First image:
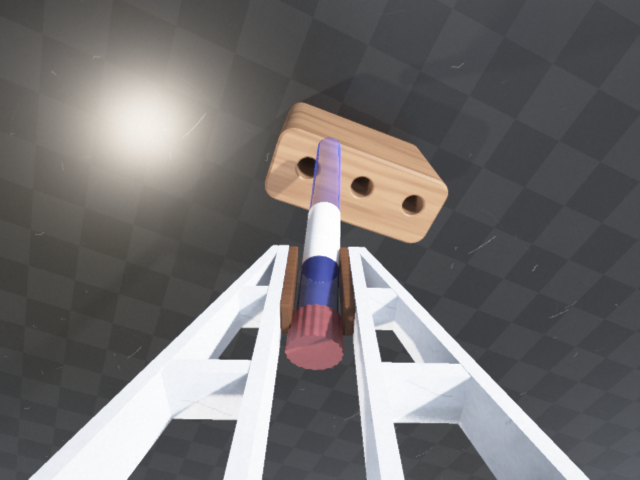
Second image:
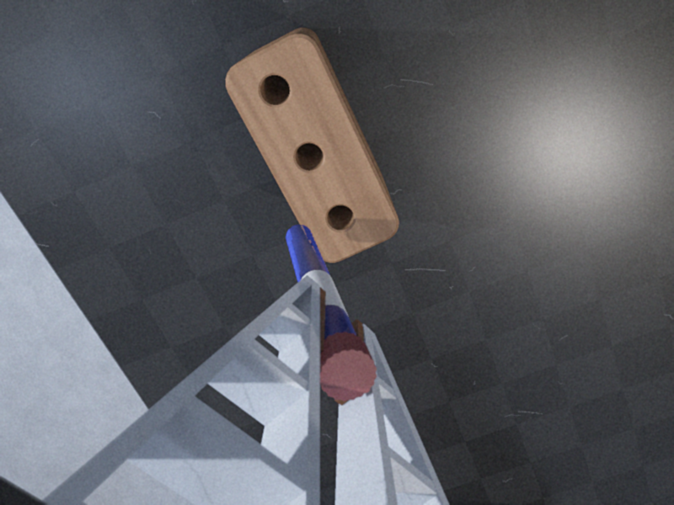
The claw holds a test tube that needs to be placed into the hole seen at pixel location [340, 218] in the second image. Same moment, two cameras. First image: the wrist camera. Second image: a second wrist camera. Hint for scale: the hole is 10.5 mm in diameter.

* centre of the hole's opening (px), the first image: (307, 168)
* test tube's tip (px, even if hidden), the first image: (329, 147)
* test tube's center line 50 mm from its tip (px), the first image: (324, 217)
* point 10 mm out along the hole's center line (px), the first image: (307, 176)
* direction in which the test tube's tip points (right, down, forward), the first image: [0.05, -0.62, 0.78]
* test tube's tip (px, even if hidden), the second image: (299, 236)
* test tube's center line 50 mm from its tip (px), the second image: (317, 287)
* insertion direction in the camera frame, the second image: [-0.03, -0.40, 0.92]
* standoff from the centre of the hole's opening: 0.011 m
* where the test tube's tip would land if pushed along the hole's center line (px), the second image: (299, 225)
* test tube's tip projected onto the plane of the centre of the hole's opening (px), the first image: (328, 140)

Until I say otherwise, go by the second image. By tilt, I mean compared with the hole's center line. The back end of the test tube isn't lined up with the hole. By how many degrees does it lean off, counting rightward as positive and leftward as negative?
+8°

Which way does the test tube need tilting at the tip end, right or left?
Right

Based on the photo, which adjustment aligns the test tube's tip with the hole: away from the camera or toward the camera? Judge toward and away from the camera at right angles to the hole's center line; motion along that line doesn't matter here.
toward

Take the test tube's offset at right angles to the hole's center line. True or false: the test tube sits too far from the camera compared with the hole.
True

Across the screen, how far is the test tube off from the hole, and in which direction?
16 mm to the left

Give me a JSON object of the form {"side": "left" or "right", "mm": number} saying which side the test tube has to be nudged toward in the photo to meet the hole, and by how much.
{"side": "right", "mm": 16}

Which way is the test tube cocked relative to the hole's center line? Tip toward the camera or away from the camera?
away

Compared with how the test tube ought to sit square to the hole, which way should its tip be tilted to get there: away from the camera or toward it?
Toward it

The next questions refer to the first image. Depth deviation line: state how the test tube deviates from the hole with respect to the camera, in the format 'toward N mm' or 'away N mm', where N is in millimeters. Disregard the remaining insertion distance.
toward 13 mm

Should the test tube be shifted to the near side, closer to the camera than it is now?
No
